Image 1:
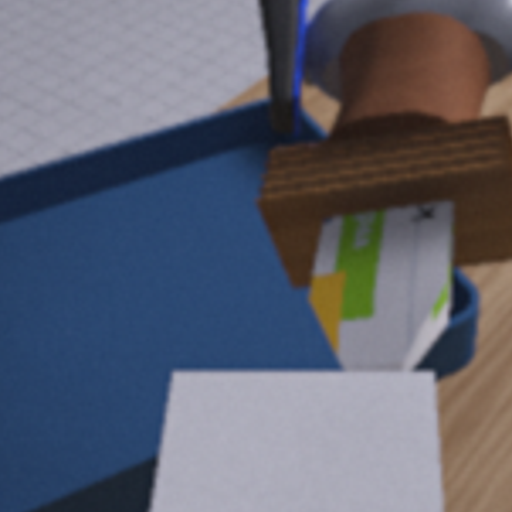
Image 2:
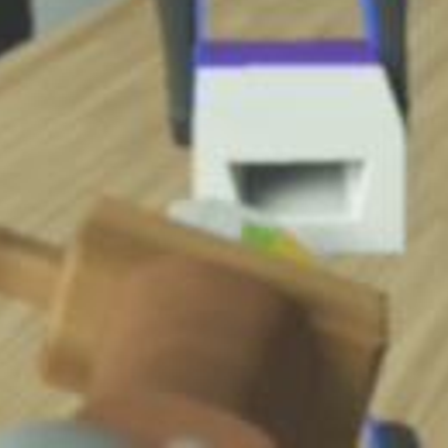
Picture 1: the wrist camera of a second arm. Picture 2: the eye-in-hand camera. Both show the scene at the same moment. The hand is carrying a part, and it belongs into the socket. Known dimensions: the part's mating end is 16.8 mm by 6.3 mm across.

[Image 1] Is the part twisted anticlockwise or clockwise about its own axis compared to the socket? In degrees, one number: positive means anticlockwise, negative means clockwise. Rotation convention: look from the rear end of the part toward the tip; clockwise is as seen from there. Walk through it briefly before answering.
Across its tip, its midline runs from (347, 377) to (406, 370)
Matched to the socket, that would run from (346, 370) to (407, 377)
So it's rolled about 17° clockwise
Answer: -17
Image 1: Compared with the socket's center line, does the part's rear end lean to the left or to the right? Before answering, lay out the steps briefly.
Tip at (376, 374)
50 mm back along its center line: (412, 85)
If it were straight, that would be at (372, 84)
The difference has a component of 40.3 px to the right
At about 6.82 px/mm, that's 40.3 / 6.82 = 5.9 mm
Its rear end leans asin(5.9 / 50) = 7° that way, so its tip points to the left
Answer: Right
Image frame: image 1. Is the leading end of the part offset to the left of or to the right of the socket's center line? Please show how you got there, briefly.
Tip at (376, 374), socket at (305, 423)
Gap along the axis ≈ 6.3 mm
Pushed straight in, it lands at (377, 424)
Its miss has a component of 72.0 px to the right
Scale that way ≈ 9.46 px/mm
Offset = 72.0 / 9.46 = 7.6 mm
Answer: Right
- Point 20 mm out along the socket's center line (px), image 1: (311, 276)
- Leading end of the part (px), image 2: (240, 216)
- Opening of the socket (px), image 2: (299, 190)
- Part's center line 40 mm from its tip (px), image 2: (194, 419)
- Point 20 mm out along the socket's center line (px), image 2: (309, 270)
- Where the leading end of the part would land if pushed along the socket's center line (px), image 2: (239, 193)
